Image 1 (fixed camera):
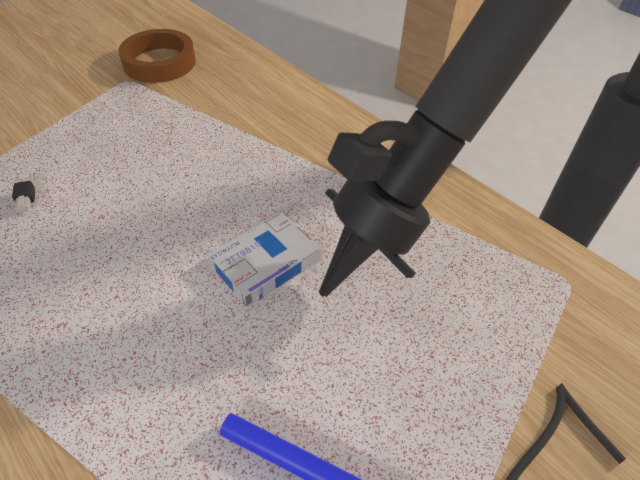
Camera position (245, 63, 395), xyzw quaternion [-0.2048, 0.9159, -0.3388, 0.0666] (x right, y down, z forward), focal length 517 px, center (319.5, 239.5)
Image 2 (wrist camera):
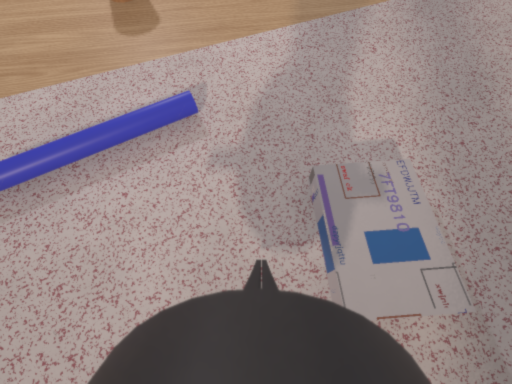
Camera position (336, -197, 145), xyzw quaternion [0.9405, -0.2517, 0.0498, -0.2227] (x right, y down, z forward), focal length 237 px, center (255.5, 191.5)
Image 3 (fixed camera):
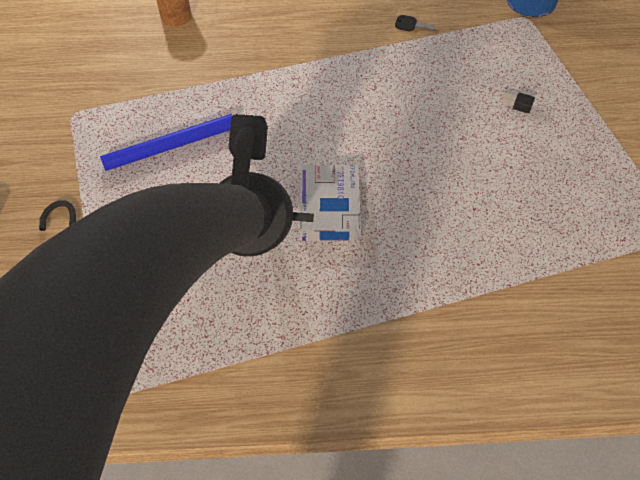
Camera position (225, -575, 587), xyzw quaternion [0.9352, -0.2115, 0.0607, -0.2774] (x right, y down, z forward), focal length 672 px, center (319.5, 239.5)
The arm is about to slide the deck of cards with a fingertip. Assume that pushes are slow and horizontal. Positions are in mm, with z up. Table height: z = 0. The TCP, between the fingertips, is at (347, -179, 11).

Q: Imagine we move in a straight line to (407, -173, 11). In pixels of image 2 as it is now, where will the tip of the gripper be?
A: (341, 205)

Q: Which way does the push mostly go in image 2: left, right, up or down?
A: right

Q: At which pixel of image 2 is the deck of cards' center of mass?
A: (376, 232)

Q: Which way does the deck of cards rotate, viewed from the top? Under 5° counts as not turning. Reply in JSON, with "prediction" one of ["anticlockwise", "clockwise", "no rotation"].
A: {"prediction": "clockwise"}

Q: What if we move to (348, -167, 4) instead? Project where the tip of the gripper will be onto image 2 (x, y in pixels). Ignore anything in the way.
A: (252, 248)

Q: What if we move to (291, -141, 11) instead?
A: (141, 256)

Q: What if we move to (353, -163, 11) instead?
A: (256, 235)

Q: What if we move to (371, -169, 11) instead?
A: (288, 229)

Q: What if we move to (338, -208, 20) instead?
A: (277, 329)
